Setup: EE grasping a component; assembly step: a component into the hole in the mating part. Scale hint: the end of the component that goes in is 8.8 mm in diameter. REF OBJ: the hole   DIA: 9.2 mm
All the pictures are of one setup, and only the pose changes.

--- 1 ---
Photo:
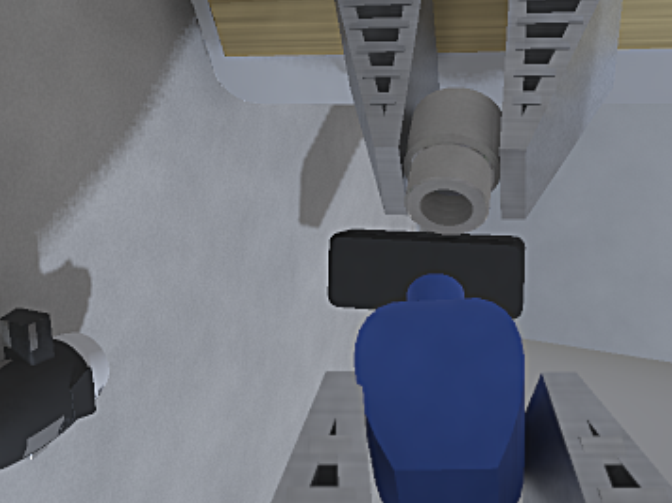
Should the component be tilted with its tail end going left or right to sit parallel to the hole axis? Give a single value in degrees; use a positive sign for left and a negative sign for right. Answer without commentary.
8
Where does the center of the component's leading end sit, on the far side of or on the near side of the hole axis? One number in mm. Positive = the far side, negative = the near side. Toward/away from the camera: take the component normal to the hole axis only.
-2.1
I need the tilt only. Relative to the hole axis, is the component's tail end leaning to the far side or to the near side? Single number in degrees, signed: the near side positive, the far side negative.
9
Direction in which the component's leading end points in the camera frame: [0.08, -0.59, 0.80]

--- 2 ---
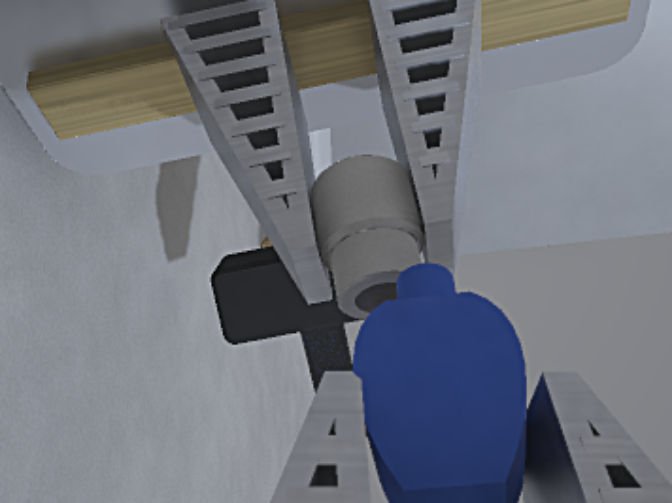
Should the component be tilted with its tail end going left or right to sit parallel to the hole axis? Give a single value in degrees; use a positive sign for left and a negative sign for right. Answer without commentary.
-5
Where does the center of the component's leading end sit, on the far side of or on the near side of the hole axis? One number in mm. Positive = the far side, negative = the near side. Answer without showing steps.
-5.9
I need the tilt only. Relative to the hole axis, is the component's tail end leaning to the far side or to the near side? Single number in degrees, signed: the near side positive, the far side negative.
7
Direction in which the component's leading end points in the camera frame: [-0.01, -0.70, 0.72]

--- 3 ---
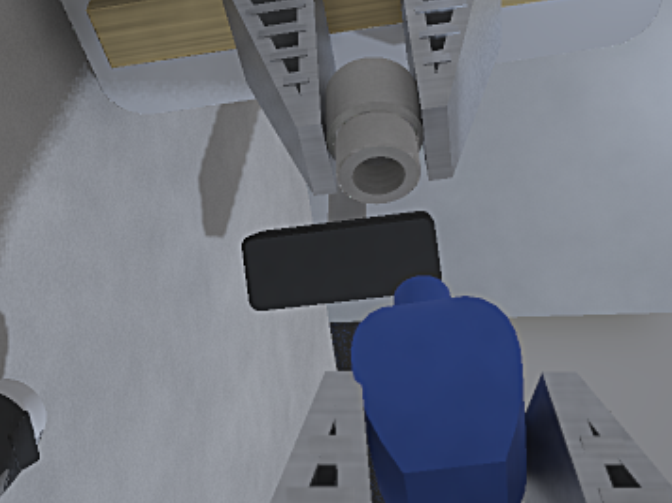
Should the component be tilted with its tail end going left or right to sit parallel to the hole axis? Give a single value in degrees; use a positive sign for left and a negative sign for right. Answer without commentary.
2
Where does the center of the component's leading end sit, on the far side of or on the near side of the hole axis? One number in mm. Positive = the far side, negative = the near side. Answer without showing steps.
4.4
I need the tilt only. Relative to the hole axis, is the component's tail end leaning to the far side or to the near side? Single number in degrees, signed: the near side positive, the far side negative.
9
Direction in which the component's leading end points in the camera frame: [-0.01, -0.57, 0.82]

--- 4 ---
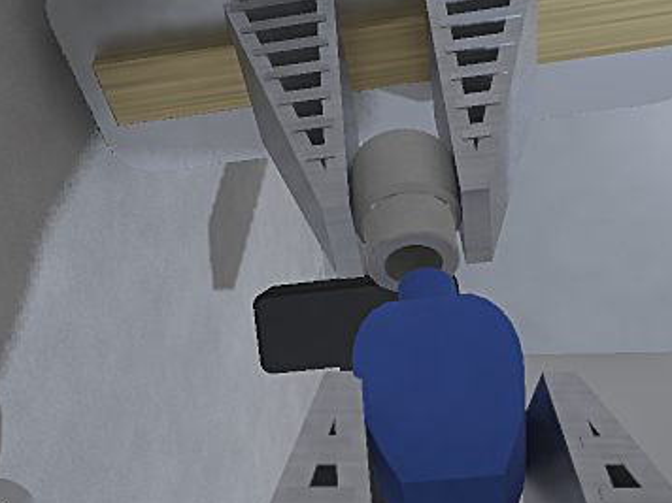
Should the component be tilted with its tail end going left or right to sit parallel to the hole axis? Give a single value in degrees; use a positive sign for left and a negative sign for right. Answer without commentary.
0
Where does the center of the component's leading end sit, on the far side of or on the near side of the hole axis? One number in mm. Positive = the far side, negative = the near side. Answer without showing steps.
1.2
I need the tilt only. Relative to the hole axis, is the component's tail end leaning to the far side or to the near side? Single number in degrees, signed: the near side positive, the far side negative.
2
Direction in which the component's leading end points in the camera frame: [0.01, -0.65, 0.76]

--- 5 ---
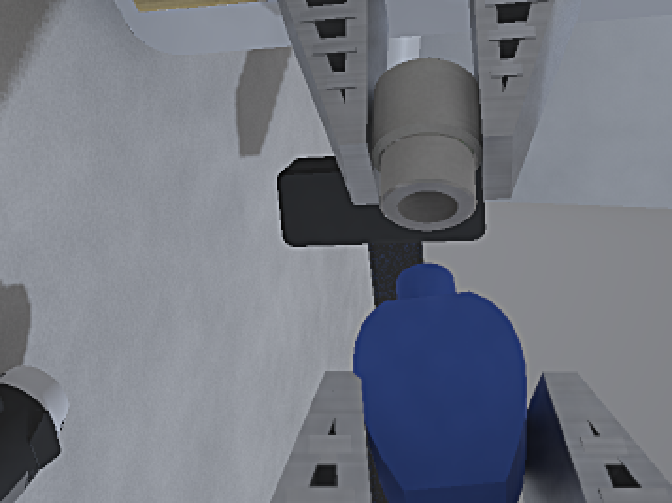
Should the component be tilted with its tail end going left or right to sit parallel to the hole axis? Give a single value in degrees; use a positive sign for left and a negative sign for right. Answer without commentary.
6
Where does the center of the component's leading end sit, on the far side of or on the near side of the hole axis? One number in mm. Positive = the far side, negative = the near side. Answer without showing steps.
5.1
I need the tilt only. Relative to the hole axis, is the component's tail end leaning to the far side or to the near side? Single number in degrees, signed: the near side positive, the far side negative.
11
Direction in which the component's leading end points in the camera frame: [-0.01, -0.70, 0.72]

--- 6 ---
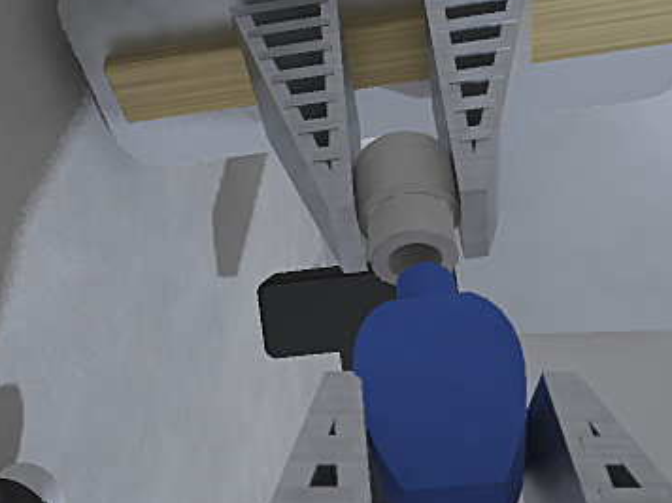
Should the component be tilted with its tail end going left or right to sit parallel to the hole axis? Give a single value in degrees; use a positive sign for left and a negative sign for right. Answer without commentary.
0
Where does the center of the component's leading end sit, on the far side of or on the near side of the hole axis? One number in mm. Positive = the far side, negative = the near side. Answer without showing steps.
-5.9
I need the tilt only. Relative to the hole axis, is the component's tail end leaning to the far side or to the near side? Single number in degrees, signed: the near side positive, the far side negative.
0
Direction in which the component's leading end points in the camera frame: [-0.01, -0.70, 0.72]

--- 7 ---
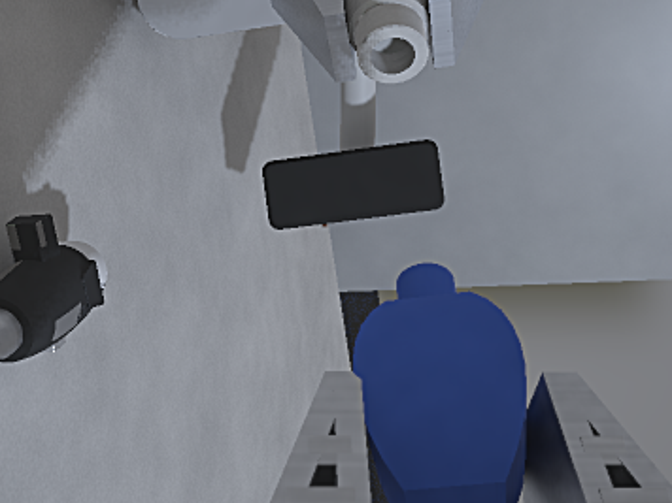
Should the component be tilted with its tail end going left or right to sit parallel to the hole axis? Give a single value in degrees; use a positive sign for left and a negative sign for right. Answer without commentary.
0
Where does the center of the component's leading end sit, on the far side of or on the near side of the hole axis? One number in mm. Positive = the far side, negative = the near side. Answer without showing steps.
0.0
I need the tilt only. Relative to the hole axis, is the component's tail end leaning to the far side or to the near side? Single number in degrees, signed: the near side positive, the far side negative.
0
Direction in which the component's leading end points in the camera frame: [-0.01, -0.70, 0.72]

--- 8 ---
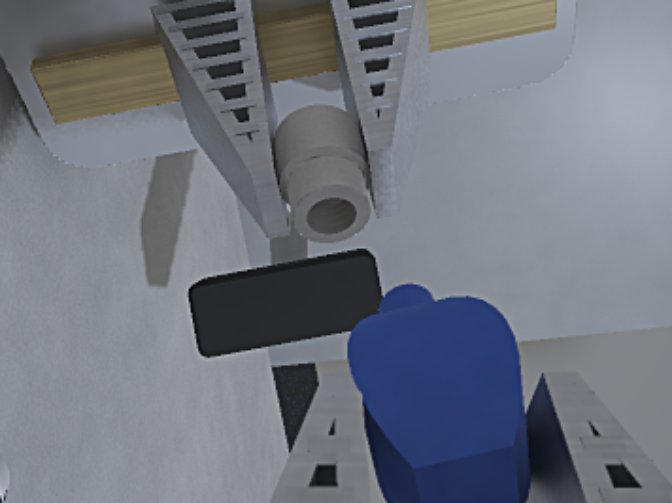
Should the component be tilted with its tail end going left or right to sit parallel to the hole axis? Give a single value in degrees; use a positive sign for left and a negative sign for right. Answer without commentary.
2
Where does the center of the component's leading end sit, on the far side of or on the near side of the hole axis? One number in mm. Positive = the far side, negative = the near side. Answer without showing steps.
-2.2
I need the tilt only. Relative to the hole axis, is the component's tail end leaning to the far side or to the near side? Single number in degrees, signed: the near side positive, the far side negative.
11
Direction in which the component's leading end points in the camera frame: [-0.11, -0.49, 0.86]
